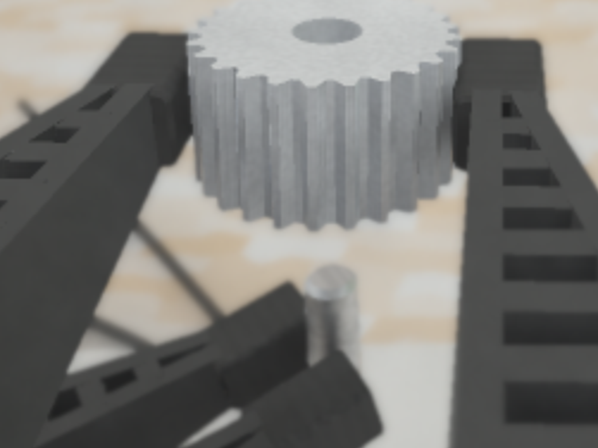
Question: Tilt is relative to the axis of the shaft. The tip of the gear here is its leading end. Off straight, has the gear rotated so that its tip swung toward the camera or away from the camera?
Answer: Toward the camera

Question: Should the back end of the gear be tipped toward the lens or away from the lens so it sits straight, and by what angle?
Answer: Toward the lens, 3°

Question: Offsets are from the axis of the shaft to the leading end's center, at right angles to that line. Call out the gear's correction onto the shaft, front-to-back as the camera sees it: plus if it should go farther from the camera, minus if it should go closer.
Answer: +11 mm

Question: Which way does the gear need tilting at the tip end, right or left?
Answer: Right
